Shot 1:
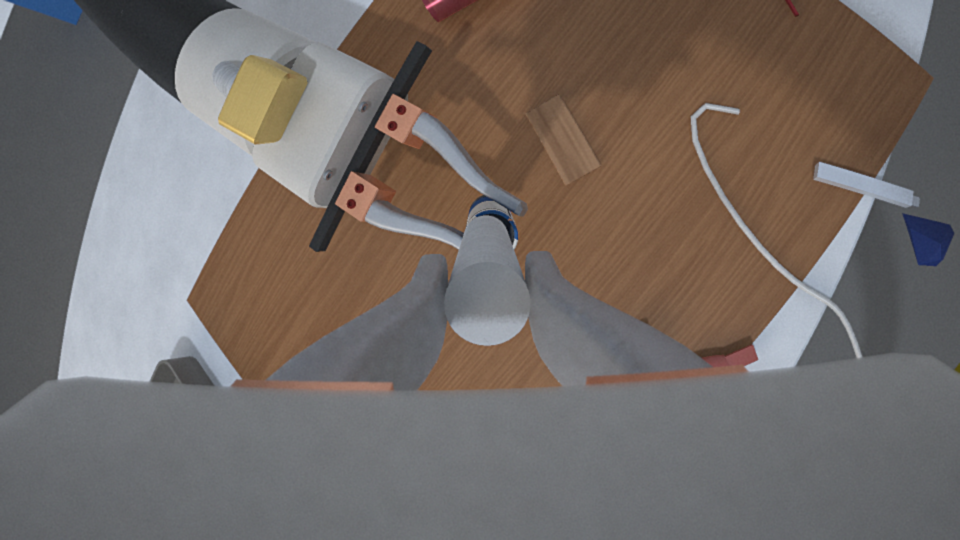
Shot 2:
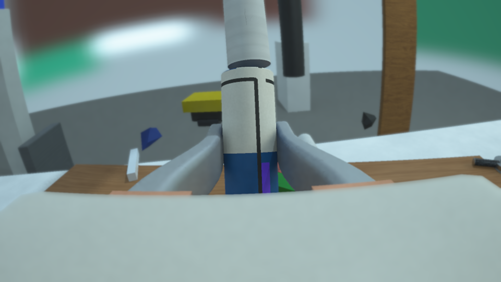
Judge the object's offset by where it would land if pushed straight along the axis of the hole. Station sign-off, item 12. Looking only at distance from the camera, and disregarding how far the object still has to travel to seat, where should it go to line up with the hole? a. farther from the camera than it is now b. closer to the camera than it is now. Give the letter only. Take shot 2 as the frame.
a
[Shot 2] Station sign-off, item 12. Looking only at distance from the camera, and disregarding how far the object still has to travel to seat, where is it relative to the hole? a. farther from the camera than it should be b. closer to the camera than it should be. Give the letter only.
b
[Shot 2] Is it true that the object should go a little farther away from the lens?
Yes
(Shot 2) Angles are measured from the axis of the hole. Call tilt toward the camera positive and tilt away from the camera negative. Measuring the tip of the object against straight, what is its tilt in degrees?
-2°
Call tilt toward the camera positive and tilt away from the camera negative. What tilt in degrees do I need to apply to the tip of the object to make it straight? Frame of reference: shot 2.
+2°
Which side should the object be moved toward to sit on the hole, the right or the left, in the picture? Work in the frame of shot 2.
left
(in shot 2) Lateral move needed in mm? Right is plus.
-1 mm
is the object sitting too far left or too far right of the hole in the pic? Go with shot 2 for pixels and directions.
too far right
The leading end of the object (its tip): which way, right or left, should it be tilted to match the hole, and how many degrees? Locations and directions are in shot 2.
Left, 3°
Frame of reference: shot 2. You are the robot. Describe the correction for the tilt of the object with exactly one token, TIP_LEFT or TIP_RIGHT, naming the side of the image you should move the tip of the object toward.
TIP_LEFT
